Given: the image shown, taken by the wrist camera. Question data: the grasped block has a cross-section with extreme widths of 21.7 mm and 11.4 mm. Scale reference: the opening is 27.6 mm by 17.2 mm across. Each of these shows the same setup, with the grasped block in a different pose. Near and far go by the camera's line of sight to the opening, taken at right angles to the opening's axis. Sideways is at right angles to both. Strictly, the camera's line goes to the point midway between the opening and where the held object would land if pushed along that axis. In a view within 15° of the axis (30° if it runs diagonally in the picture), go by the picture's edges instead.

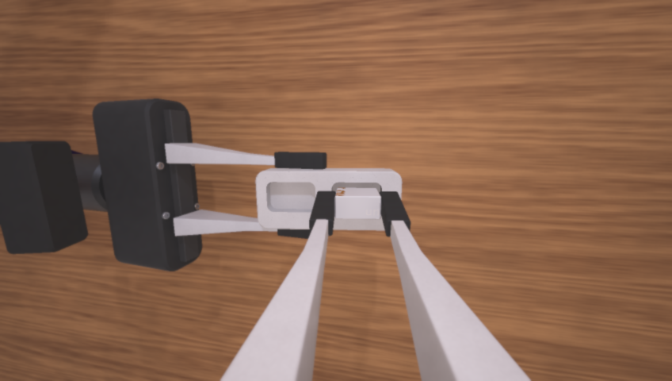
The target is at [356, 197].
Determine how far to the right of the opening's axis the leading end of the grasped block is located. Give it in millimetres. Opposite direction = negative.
0.0

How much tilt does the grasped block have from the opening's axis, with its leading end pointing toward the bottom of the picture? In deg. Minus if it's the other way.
0

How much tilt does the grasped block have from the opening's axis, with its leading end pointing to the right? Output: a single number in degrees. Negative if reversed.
0

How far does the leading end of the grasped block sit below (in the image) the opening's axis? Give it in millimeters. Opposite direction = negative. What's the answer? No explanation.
0.0
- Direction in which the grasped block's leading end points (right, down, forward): [0.05, -0.18, 0.98]

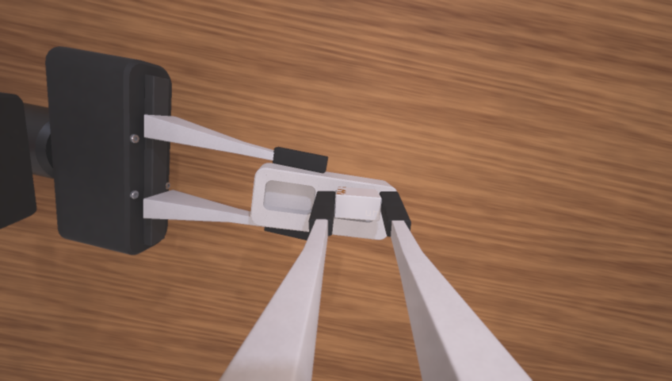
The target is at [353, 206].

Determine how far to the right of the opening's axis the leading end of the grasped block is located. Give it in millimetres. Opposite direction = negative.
3.8

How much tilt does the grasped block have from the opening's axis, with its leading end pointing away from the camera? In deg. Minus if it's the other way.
9

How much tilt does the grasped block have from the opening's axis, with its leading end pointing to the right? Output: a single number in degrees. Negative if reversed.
6

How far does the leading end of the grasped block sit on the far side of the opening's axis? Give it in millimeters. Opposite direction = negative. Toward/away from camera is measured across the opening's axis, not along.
-5.2
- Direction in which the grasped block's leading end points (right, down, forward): [0.05, -0.18, 0.98]

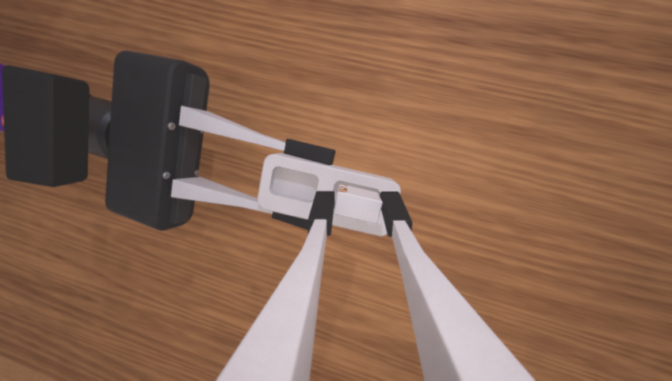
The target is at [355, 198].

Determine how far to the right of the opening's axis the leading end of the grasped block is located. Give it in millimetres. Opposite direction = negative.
0.4

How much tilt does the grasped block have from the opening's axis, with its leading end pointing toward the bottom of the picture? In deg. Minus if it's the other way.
0

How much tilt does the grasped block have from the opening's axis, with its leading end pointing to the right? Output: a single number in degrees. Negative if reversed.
0

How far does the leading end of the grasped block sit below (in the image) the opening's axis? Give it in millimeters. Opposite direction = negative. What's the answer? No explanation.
-2.2
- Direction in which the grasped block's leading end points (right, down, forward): [0.05, -0.18, 0.98]

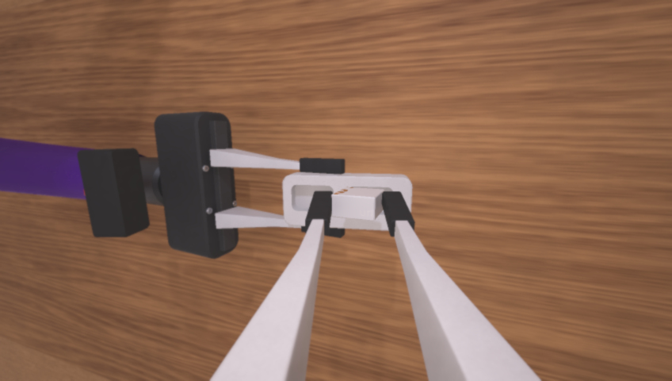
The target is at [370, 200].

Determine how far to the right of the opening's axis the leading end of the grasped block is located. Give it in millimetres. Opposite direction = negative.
-2.2

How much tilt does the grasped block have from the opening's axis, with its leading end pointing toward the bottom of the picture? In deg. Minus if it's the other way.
0

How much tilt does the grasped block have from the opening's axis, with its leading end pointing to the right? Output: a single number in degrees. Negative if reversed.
11

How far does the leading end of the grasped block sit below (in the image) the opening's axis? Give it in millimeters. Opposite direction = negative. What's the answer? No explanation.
-5.2
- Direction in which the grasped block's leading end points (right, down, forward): [0.36, -0.17, 0.92]

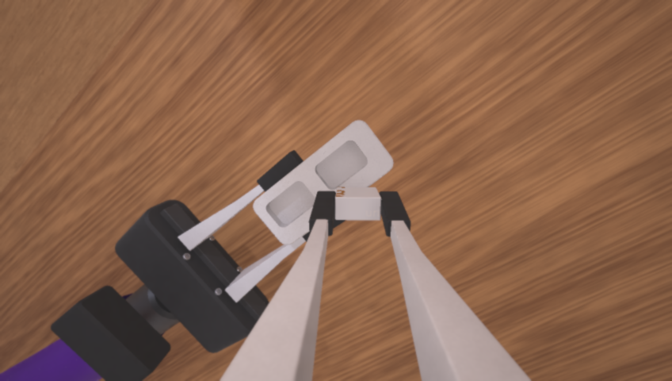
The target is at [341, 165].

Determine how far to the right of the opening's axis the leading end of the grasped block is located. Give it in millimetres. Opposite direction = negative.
8.5

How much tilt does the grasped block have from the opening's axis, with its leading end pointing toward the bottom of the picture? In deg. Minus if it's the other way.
-2

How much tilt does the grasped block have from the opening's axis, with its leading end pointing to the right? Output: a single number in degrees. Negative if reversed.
-1

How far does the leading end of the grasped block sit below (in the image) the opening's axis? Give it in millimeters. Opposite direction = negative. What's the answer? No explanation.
17.1
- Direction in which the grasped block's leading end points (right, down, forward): [0.04, -0.22, 0.97]

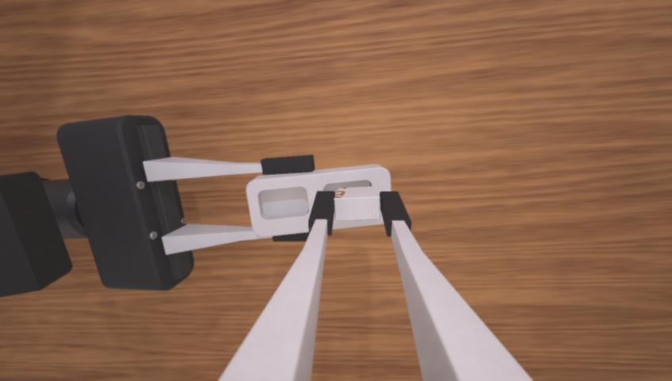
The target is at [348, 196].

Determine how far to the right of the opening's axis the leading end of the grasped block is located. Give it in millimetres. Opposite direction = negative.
5.0

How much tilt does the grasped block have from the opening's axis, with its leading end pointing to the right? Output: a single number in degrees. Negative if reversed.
9
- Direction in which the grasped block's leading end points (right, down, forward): [0.11, -0.22, 0.97]

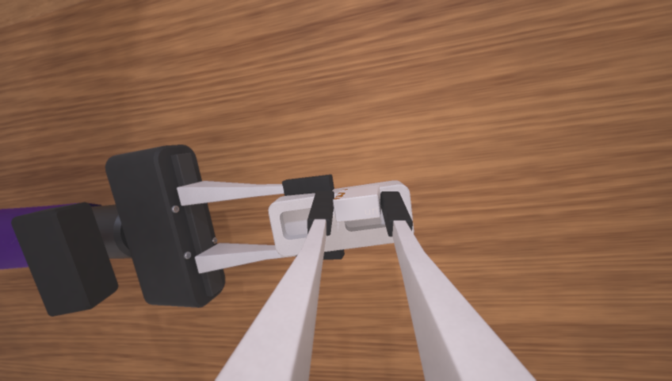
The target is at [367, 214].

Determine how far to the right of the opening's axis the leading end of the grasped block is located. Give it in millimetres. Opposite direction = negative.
-4.2

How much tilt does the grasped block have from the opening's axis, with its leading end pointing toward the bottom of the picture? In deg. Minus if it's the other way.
-3

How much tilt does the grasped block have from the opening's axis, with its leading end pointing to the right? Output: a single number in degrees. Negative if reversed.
8

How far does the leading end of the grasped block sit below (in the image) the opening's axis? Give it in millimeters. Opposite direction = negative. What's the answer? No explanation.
-10.7
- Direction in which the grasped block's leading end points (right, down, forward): [0.18, -0.22, 0.96]

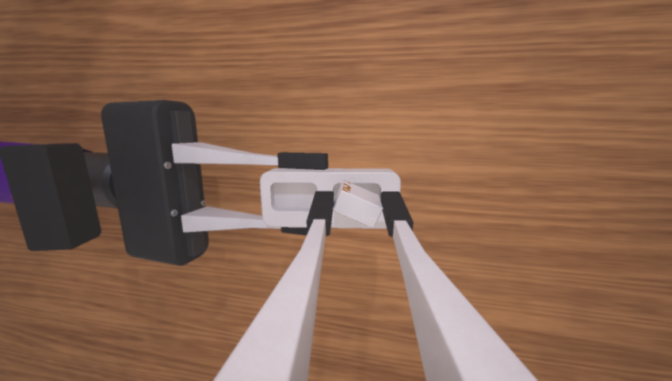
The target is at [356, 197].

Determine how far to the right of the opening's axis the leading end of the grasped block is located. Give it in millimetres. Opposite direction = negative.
-0.1

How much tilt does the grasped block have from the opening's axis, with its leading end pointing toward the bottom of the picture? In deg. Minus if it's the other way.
-2

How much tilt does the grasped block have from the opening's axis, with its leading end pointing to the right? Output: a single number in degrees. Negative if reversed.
0

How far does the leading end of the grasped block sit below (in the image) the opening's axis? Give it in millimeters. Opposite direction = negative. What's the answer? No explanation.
-2.3
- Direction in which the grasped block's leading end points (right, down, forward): [0.06, -0.25, 0.97]
